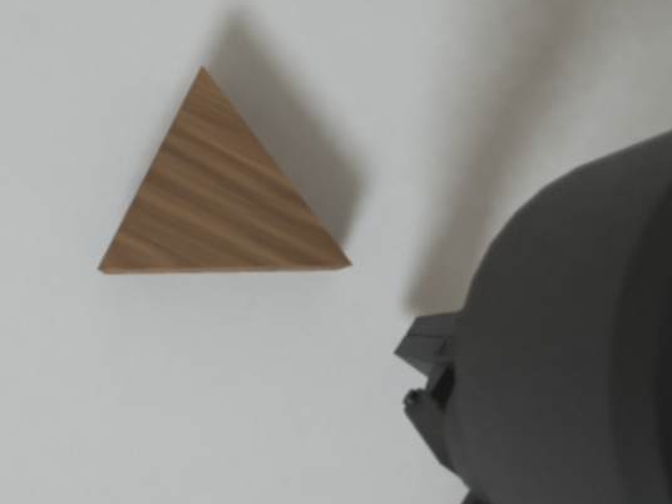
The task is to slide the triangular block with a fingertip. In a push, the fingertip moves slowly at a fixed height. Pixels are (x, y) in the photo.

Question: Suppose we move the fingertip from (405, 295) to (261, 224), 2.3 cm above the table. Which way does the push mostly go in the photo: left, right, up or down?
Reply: left

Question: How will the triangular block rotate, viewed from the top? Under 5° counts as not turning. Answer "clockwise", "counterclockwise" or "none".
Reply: none
